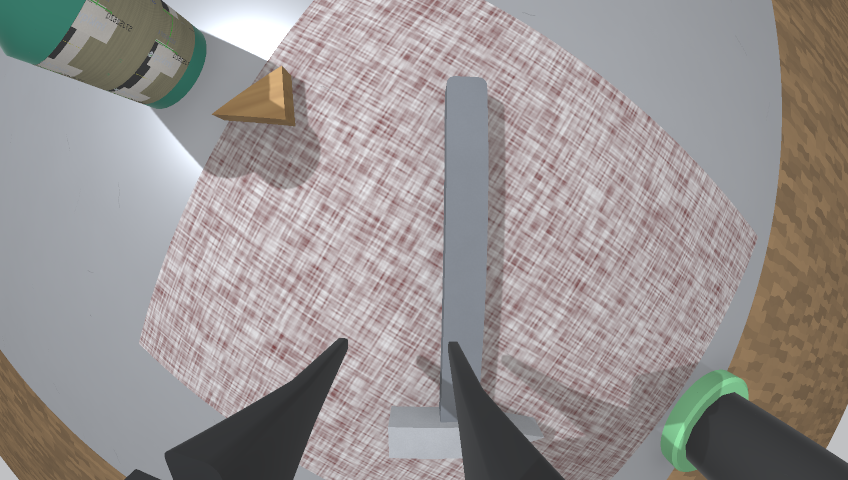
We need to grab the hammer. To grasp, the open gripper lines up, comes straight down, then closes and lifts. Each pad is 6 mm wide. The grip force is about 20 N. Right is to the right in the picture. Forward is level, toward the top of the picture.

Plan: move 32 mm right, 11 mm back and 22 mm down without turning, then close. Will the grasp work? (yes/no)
no
